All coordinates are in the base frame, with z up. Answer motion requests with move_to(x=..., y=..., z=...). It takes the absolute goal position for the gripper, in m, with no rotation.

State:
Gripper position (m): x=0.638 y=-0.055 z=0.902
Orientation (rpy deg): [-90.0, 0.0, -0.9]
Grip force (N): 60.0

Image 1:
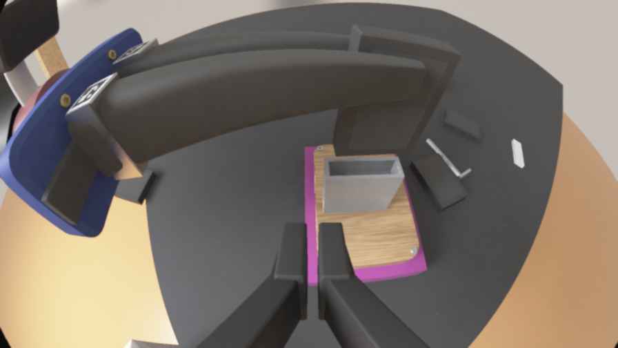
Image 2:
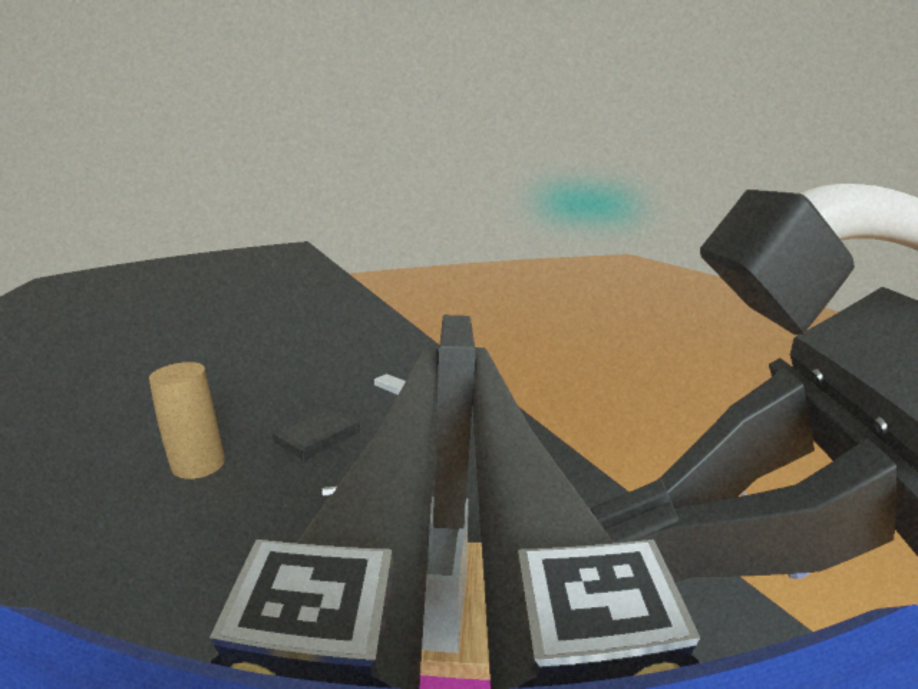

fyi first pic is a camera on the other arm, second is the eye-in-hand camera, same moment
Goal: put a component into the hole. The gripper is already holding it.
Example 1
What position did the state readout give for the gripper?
x=0.638 y=-0.055 z=0.902
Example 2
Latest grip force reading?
60.0 N
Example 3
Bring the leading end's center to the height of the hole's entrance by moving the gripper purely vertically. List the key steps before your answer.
Now at x=0.638 y=-0.055 z=0.902
Move by x=0.000 y=0.000 z=-0.018
x: 0.638 + 0.000 = 0.638
y: -0.055 + 0.000 = -0.055
z: 0.902 - 0.018 = 0.884
Answer: move_to(x=0.638, y=-0.055, z=0.884)
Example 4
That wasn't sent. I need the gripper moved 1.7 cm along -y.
move_to(x=0.638, y=-0.072, z=0.902)
